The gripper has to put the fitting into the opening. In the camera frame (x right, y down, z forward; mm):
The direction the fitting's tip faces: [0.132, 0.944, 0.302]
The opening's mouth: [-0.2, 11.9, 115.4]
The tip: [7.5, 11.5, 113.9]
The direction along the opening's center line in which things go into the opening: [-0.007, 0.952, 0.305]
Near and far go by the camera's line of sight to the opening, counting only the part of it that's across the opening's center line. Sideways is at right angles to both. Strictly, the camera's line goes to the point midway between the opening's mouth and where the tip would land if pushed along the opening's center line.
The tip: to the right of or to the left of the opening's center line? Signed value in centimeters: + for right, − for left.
0.77
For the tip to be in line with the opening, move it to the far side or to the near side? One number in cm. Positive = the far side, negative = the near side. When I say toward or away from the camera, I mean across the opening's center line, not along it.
0.10
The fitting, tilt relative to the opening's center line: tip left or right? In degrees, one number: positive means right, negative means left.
8
